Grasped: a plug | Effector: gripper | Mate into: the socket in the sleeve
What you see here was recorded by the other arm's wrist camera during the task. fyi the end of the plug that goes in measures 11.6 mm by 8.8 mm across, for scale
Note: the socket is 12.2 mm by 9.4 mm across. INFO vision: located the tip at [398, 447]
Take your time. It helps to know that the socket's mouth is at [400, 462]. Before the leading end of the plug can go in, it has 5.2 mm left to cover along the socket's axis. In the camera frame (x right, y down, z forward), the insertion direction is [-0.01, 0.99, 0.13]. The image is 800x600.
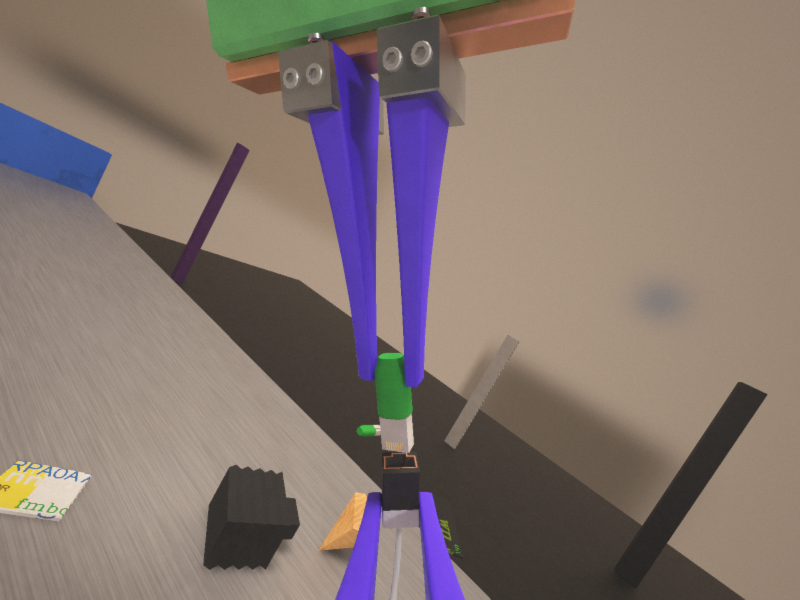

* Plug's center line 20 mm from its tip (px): [394, 401]
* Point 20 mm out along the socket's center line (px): [400, 416]
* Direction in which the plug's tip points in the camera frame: [0.07, 0.99, 0.14]
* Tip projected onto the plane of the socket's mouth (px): [398, 458]
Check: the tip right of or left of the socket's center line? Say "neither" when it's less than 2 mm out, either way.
neither
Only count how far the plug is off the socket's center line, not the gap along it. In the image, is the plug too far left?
Yes
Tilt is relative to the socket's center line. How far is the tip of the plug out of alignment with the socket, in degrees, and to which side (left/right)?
5 degrees, right
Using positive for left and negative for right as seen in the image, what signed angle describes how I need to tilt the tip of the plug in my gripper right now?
5°
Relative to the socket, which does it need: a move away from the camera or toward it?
toward
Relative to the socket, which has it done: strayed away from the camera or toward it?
away
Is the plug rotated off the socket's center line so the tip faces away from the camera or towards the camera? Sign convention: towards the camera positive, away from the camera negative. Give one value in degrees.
0
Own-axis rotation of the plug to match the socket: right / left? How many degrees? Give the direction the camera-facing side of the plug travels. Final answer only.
24 degrees right
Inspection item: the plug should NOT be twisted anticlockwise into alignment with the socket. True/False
False
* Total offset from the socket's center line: 2.5 mm
